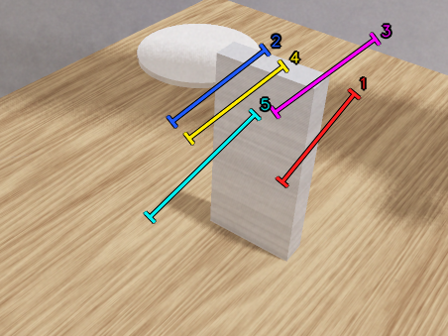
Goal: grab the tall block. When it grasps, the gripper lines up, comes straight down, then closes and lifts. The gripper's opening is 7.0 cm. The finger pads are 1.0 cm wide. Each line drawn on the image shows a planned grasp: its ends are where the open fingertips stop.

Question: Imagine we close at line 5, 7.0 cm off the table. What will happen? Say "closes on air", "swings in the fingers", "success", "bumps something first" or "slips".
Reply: bumps something first
